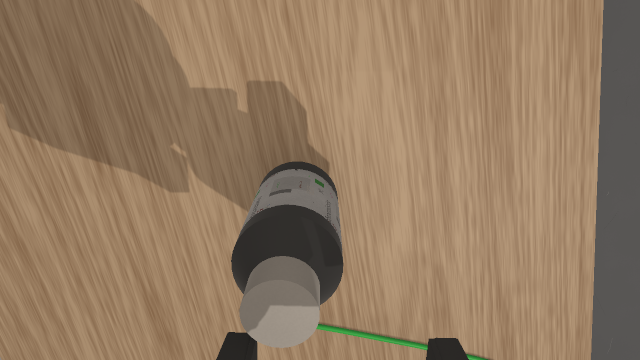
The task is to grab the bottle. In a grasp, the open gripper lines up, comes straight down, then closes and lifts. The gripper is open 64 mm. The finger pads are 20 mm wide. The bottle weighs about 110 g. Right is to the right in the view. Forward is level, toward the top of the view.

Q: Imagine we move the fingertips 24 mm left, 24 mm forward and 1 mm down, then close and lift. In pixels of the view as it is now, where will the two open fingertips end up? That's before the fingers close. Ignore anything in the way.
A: [188, 298] and [363, 302]

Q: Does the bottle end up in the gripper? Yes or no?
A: Yes

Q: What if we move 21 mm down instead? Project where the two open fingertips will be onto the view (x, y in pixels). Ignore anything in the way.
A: [264, 320] and [414, 324]

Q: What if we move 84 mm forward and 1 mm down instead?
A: [246, 137] and [445, 143]

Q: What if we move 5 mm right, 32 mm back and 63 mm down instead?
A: [287, 319] and [404, 322]
